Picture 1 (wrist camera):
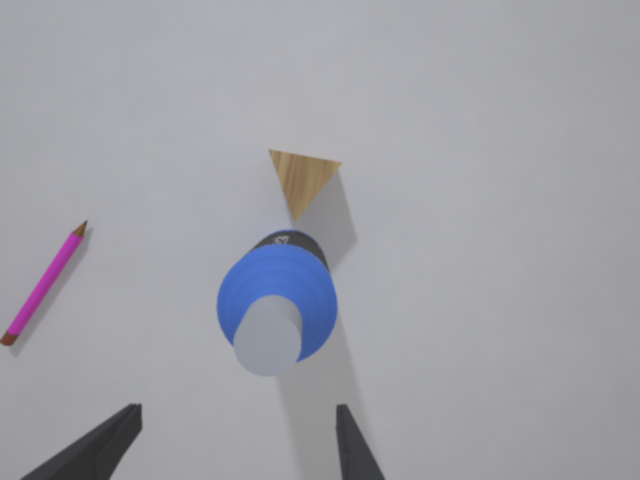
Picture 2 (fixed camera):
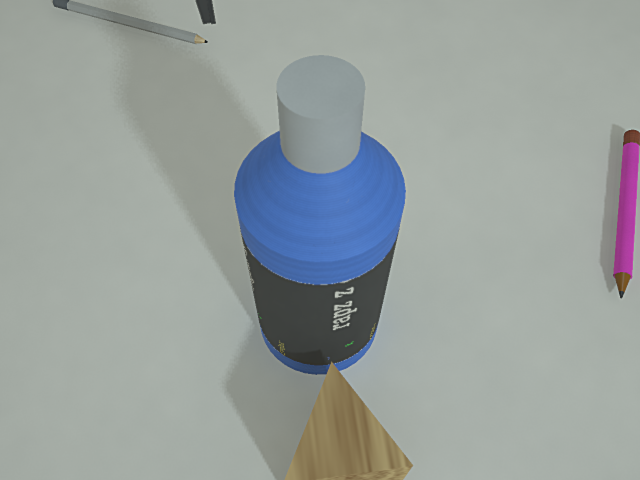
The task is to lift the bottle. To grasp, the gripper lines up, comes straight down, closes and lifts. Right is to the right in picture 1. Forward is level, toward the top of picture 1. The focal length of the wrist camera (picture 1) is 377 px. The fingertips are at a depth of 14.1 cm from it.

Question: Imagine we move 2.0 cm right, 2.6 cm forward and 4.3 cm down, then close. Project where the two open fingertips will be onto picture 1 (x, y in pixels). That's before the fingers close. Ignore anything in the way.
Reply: (220, 313) and (369, 315)

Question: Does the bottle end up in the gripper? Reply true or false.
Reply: true

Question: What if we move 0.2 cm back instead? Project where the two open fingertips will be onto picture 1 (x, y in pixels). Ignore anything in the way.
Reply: (142, 422) and (335, 422)
